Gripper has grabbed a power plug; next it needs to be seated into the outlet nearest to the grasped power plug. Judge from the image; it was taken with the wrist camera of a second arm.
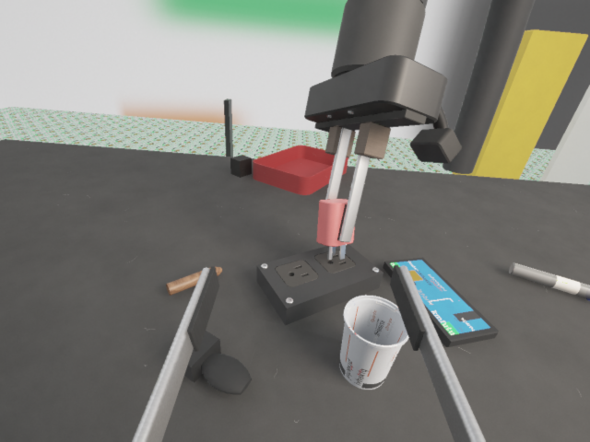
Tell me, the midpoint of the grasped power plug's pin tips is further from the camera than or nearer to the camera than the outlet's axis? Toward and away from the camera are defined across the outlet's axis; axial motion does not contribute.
Nearer
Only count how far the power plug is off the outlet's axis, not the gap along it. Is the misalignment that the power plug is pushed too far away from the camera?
No
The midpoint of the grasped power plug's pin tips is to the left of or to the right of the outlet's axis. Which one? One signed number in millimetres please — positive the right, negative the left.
-1.6
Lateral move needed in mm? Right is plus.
1.6 mm
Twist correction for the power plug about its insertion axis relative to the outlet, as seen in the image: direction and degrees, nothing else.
clockwise 9°
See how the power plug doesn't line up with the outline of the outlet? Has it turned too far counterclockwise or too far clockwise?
counterclockwise
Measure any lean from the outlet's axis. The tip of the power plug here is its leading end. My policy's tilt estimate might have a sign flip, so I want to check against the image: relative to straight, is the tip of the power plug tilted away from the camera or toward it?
The tip is tilted toward the camera.
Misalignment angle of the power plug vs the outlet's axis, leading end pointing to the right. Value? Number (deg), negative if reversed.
5
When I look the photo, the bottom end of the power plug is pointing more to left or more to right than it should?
right
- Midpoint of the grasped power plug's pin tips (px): [333, 258]
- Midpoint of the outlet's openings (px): [334, 260]
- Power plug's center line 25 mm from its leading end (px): [335, 233]
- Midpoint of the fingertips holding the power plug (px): [333, 236]
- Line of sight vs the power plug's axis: 72 deg
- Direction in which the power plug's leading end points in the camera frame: [-0.05, 0.98, 0.20]
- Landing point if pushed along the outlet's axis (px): [332, 262]
